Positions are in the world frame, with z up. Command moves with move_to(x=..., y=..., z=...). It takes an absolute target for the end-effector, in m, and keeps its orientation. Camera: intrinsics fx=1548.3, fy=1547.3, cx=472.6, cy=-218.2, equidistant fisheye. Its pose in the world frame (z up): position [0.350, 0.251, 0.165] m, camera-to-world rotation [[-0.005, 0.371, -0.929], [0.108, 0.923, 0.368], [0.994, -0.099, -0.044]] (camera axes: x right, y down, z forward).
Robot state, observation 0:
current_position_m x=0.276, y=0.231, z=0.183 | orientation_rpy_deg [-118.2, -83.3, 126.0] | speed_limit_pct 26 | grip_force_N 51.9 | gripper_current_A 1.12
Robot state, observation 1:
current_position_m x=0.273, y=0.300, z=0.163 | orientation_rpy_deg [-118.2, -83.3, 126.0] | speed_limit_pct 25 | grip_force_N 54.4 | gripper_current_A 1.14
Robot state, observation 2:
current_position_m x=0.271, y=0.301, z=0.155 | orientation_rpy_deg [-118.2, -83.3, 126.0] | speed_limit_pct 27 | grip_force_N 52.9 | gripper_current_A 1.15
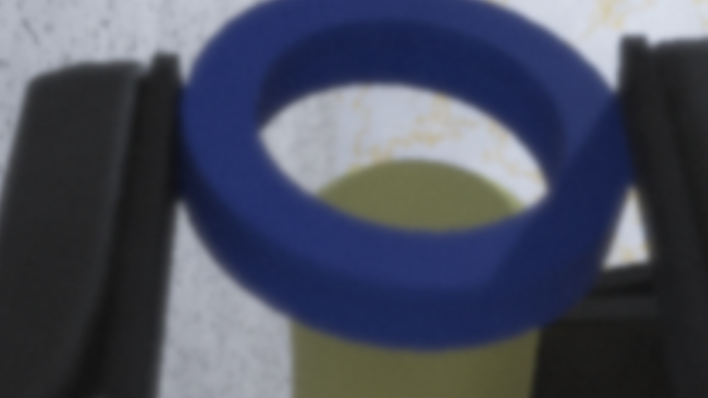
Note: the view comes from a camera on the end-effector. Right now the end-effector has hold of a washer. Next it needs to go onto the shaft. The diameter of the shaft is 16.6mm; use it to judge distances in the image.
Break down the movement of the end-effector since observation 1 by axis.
x=-0.002, y=0.001, z=-0.008
